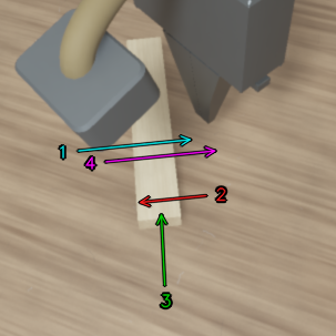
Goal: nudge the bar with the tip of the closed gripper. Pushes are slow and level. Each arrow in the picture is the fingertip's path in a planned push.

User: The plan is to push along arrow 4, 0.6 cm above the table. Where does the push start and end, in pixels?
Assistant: From (105, 161) to (214, 150)

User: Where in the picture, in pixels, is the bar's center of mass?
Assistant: (151, 123)

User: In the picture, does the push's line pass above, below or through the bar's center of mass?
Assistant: Below it

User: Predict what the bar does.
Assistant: It slides, and turns counterclockwise by about 40° (seen from above).
